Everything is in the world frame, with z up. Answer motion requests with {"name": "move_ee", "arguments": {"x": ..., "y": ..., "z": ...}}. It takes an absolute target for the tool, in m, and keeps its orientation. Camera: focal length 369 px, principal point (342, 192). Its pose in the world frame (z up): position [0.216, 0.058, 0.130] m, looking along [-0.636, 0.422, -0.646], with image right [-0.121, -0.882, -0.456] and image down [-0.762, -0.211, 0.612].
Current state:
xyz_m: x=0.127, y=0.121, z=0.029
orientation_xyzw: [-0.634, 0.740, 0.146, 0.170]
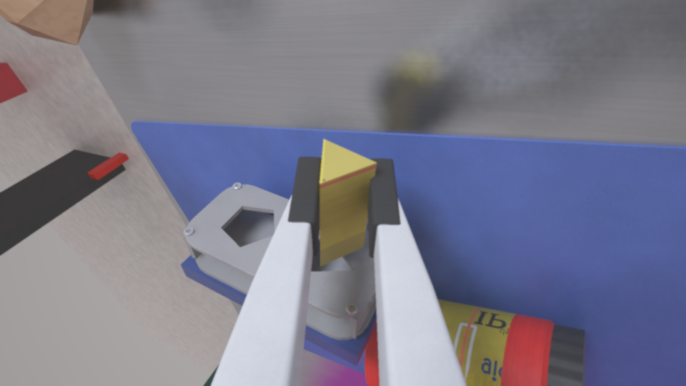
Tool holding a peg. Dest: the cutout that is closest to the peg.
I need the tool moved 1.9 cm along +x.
{"name": "move_ee", "arguments": {"x": 0.146, "y": 0.121, "z": 0.029}}
